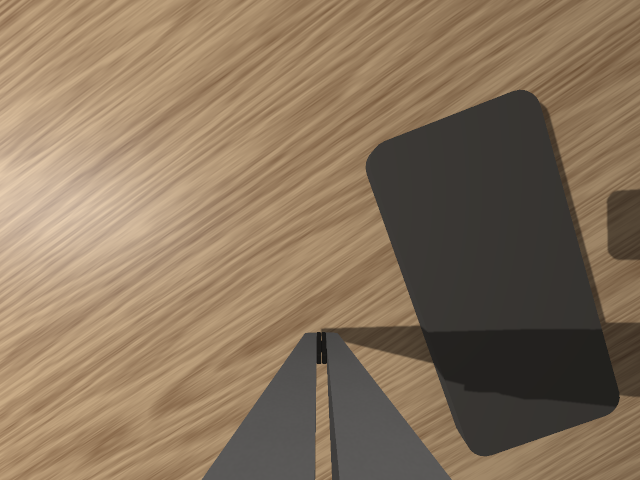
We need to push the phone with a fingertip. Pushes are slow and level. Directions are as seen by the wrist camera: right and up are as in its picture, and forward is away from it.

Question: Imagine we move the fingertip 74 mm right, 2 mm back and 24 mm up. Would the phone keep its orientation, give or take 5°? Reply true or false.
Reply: true

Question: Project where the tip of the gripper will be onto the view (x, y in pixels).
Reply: (474, 288)

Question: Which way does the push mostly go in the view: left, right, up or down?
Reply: right

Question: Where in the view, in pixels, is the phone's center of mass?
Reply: (493, 284)

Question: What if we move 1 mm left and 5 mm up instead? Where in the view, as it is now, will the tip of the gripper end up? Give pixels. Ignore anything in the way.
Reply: (319, 326)
